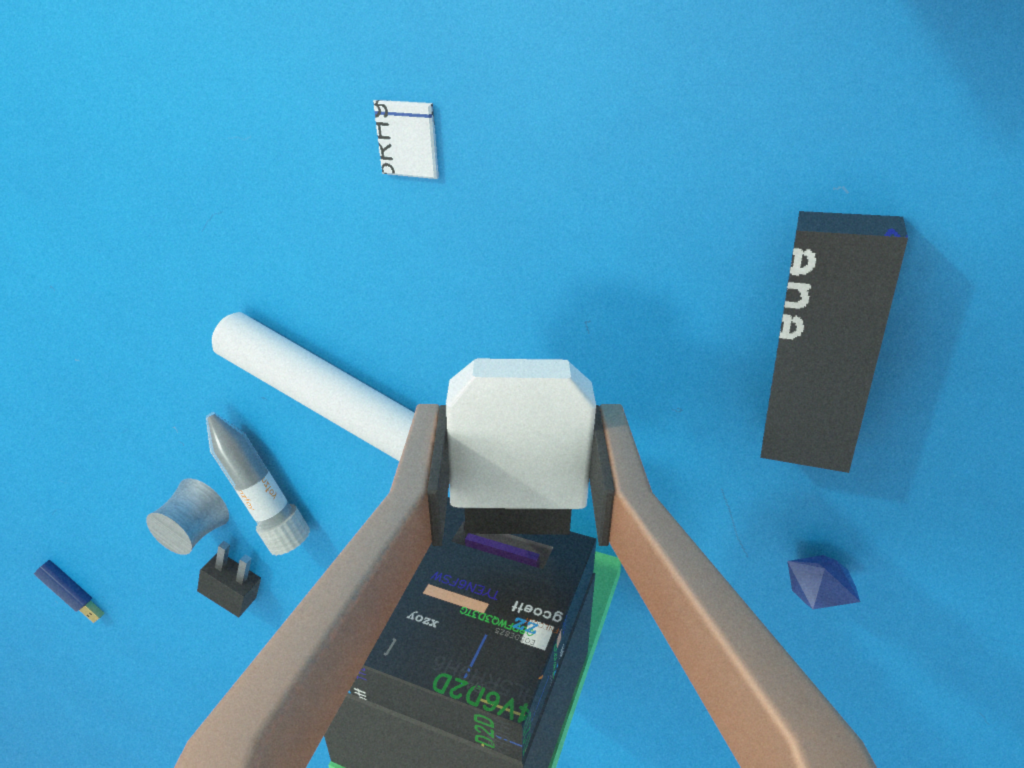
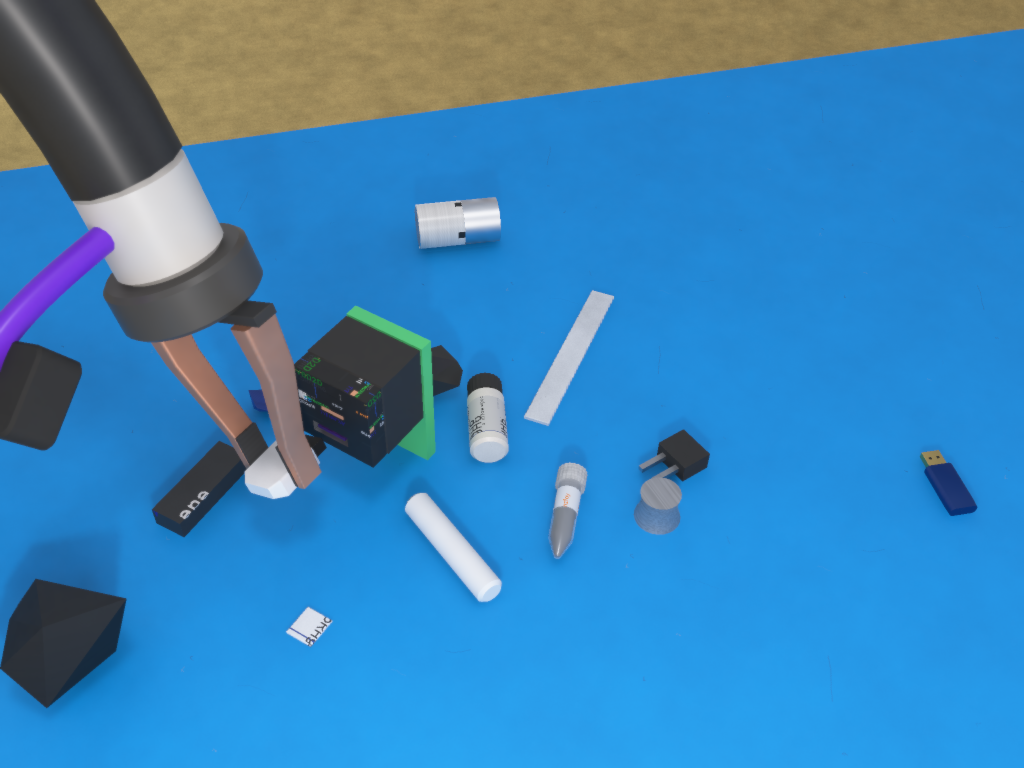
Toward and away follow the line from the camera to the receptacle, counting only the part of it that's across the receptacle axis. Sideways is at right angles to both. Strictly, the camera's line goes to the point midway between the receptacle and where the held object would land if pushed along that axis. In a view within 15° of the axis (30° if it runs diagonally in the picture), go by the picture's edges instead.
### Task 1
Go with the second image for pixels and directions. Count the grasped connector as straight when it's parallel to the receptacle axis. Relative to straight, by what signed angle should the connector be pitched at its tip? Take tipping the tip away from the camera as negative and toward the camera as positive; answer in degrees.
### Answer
-2.2°
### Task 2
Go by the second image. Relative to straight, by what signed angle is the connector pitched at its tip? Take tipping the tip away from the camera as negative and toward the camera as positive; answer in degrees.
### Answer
+2.2°
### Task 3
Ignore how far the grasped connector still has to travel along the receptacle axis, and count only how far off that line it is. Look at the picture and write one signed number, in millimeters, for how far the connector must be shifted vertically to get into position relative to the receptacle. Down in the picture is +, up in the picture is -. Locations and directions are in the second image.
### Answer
+6.0 mm
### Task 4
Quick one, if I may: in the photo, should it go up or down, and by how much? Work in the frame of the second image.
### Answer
Down, 6.0 mm
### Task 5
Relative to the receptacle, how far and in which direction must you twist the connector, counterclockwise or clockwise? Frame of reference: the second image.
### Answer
Twist it 21.5° clockwise.
